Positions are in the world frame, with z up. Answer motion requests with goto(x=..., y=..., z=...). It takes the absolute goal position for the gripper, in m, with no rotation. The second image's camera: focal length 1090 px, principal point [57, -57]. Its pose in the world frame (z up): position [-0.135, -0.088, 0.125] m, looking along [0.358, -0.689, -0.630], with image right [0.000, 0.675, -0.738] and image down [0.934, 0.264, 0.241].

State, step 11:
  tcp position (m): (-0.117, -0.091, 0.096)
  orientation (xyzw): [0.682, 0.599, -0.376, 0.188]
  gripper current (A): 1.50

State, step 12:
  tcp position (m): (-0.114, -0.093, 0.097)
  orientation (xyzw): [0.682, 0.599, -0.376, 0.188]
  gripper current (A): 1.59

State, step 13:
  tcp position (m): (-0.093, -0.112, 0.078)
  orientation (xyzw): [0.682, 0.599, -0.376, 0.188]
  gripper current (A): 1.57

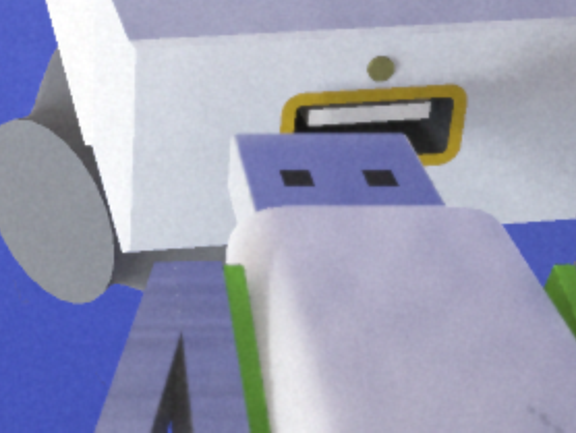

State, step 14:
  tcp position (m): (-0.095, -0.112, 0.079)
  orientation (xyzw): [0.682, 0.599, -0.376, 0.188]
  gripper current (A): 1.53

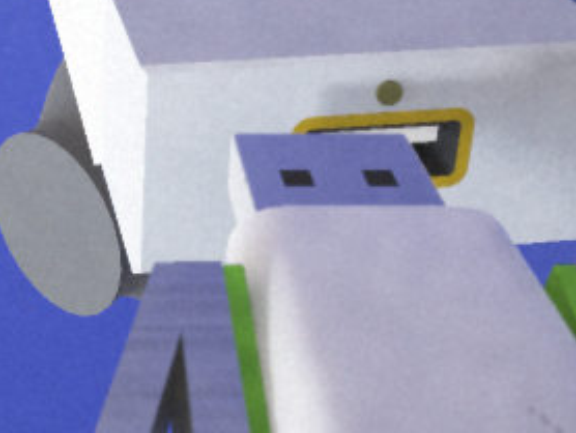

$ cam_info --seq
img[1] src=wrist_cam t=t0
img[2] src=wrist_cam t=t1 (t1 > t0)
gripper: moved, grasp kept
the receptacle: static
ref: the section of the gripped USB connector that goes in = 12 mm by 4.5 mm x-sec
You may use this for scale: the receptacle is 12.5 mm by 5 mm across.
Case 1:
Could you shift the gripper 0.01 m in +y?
goto(x=-0.095, y=-0.102, z=0.079)

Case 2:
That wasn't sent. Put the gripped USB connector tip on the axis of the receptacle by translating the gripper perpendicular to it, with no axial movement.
goto(x=-0.091, y=-0.107, z=0.073)

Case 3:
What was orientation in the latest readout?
[0.682, 0.599, -0.376, 0.188]
